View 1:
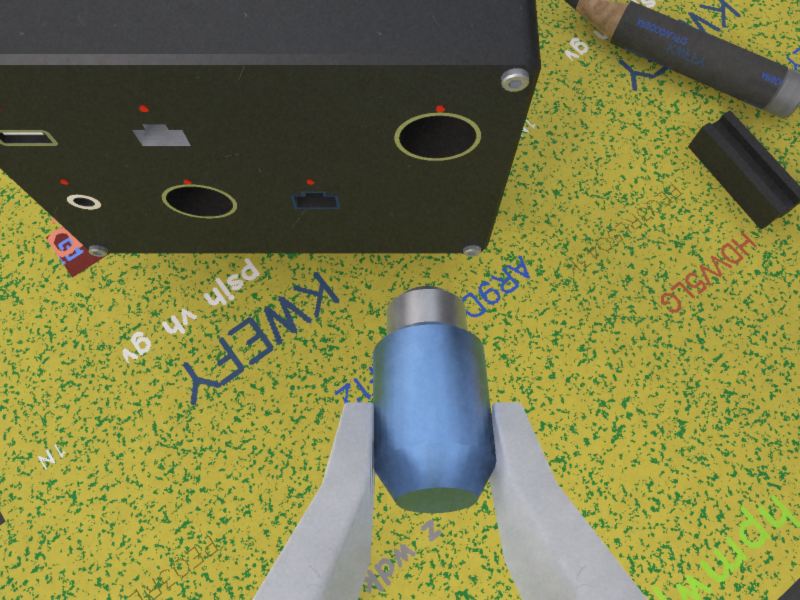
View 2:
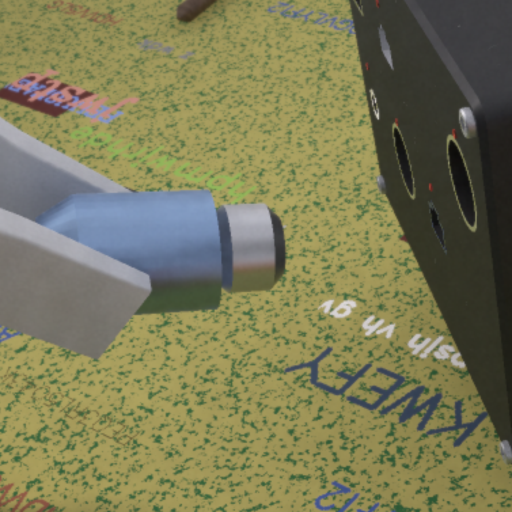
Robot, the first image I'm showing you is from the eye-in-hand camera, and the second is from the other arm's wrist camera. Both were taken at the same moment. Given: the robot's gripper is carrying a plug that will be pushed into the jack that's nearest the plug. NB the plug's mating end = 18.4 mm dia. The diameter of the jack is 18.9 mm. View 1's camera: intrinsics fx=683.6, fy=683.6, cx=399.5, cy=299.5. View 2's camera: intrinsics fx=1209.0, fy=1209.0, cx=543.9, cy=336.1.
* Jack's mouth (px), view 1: (437,137)
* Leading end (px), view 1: (425,301)
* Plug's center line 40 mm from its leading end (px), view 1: (435,466)
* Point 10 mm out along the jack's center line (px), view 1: (438,173)
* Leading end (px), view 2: (279,246)
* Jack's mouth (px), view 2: (461,183)
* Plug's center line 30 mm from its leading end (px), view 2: (130,254)
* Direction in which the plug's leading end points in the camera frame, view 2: [0.92, -0.08, 0.39]
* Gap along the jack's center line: 40 mm
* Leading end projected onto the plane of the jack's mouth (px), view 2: (460,200)
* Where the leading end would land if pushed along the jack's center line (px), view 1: (423,152)

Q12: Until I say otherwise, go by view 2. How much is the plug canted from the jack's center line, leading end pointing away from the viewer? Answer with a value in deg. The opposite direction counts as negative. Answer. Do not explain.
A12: 9.7

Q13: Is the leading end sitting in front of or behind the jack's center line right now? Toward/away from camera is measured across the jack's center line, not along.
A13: Behind

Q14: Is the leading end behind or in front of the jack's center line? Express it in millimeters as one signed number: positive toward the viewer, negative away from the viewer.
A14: -6

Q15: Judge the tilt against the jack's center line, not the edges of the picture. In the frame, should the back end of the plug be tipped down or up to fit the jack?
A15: down

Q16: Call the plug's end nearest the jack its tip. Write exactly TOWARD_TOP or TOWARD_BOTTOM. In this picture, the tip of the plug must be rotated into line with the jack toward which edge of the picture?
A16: TOWARD_TOP
